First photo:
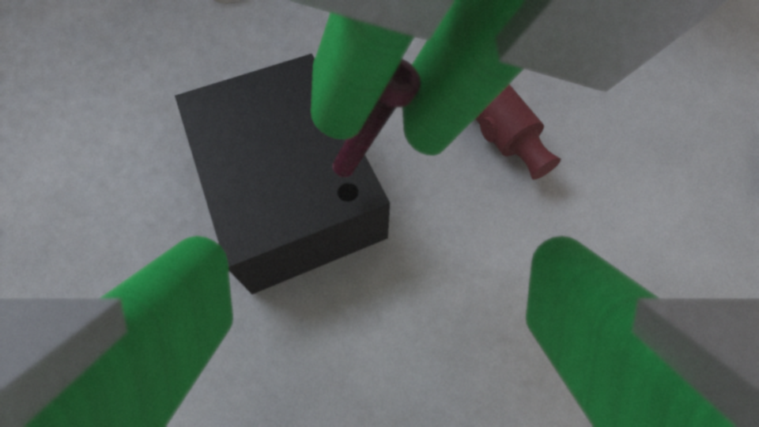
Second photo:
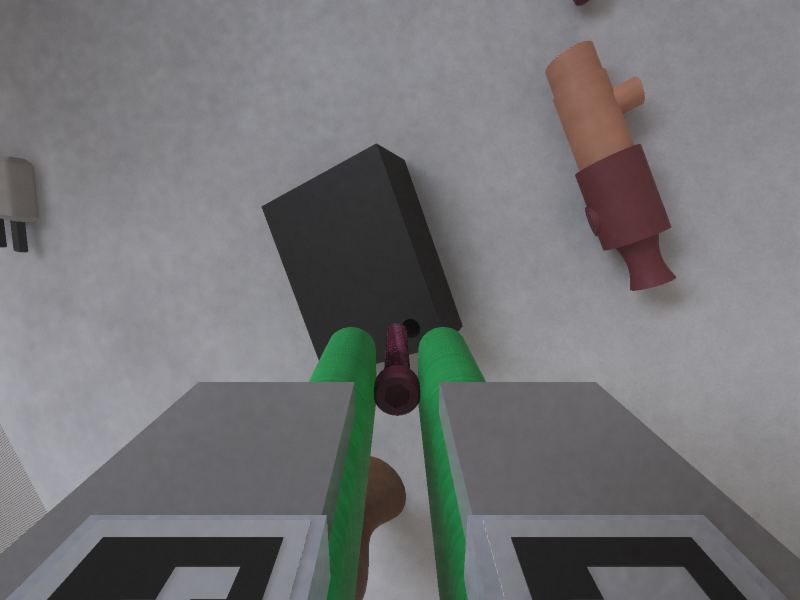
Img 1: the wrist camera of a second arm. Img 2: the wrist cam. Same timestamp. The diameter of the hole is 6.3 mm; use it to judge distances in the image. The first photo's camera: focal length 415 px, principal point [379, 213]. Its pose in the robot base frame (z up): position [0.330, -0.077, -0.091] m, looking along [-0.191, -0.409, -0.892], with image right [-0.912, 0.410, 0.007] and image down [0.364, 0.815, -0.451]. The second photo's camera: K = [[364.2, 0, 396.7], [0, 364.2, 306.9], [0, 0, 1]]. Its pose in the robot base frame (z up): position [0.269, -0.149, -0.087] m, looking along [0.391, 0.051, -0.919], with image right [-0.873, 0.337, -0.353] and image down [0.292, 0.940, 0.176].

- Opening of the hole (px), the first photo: [347, 192]
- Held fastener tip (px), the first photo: [342, 168]
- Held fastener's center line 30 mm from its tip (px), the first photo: [383, 101]
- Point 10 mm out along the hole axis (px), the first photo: [345, 173]
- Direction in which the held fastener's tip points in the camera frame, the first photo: [-0.36, 0.37, 0.86]
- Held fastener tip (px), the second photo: [397, 331]
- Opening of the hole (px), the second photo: [410, 328]
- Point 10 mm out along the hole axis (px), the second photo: [400, 336]
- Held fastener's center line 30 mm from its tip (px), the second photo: [397, 376]
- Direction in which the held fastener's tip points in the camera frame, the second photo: [0.00, -0.26, 0.97]
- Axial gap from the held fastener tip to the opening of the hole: 10.7 mm
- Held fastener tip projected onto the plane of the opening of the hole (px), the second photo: [408, 324]
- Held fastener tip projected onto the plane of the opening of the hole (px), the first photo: [345, 188]
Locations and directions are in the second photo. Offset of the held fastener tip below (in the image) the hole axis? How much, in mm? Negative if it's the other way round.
-1.4
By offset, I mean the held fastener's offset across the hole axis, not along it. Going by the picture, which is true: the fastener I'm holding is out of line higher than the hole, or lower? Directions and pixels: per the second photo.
higher
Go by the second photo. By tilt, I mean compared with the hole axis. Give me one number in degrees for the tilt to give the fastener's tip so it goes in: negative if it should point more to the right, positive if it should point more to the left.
-21°
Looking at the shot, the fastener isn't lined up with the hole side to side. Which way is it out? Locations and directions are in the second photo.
Left
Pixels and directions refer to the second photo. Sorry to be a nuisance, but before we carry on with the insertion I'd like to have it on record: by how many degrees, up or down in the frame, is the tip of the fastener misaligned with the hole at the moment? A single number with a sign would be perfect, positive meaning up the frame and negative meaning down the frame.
+4°
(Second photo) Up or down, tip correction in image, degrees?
Down 4°
